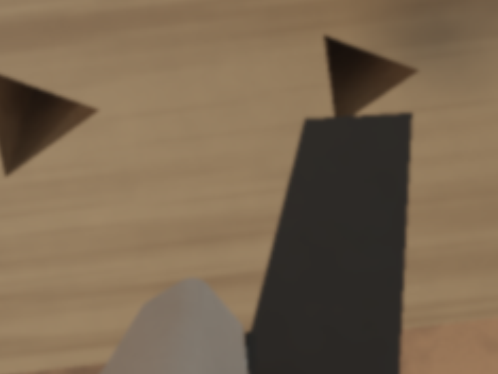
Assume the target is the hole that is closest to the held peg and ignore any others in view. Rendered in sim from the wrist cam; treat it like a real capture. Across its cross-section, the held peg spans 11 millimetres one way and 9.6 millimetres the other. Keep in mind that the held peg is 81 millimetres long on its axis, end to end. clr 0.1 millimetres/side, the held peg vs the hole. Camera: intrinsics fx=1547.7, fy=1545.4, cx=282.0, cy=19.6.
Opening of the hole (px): (359, 77)
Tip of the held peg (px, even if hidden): (361, 143)
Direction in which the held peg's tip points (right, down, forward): [0.10, -0.26, 0.96]
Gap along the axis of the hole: 0.0127 m
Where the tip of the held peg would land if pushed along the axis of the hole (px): (354, 89)

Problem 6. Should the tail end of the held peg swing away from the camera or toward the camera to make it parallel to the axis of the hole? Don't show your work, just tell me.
Away

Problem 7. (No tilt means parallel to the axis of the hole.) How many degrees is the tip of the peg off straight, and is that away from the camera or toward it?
8.5°, away from the camera

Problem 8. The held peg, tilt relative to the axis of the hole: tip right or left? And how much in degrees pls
Right, 5.0 degrees

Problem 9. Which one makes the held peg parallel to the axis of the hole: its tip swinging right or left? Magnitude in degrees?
Left, 5.0 degrees

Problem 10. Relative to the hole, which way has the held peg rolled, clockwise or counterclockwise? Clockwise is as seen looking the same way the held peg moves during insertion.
Counterclockwise

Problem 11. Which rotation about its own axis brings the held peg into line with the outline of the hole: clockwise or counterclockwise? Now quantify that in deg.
Clockwise, 28.1 degrees

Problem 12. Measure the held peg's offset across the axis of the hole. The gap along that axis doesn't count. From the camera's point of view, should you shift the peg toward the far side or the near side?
The near side
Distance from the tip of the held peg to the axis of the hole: 0.0015 m
